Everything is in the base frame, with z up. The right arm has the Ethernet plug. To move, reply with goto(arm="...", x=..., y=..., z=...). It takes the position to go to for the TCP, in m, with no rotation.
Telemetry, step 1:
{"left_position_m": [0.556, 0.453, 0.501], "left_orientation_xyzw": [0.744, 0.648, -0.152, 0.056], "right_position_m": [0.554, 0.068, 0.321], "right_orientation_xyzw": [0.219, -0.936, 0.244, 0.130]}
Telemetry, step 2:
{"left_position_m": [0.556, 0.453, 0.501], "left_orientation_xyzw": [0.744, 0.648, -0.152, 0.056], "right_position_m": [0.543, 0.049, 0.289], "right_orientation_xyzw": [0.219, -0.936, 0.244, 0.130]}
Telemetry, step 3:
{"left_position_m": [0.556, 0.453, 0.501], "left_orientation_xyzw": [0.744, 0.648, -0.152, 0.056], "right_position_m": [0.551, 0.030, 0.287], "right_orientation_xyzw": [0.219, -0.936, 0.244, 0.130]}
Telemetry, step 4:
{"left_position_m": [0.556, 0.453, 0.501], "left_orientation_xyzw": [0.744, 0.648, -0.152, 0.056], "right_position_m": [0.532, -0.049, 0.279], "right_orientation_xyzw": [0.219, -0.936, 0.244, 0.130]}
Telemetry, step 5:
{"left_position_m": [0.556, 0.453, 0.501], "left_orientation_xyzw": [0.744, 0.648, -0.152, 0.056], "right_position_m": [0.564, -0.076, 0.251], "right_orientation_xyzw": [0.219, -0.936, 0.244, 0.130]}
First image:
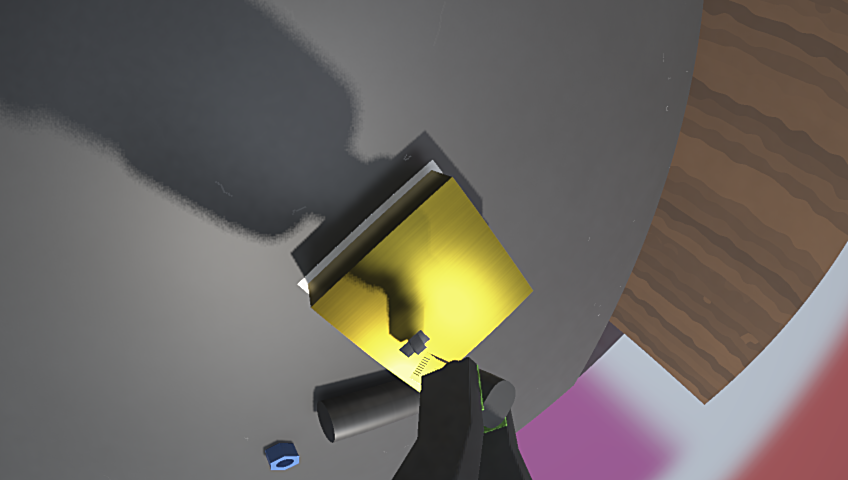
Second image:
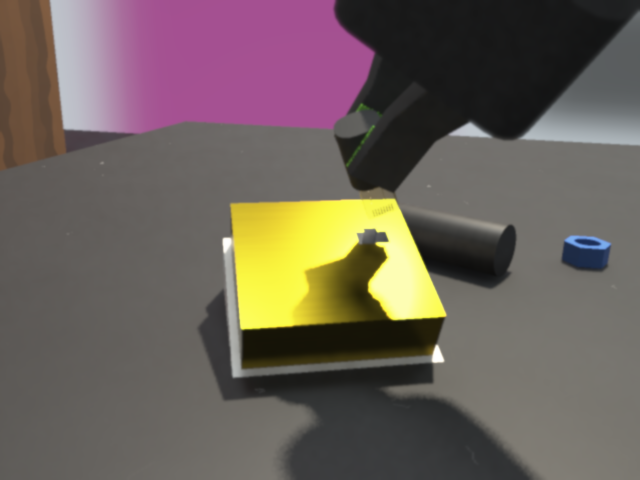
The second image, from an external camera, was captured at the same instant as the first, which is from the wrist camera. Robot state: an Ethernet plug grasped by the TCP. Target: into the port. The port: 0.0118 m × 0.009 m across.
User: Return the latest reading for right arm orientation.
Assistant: [0.219, -0.936, 0.244, 0.130]
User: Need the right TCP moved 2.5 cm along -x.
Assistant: goto(arm="right", x=0.539, y=-0.076, z=0.251)
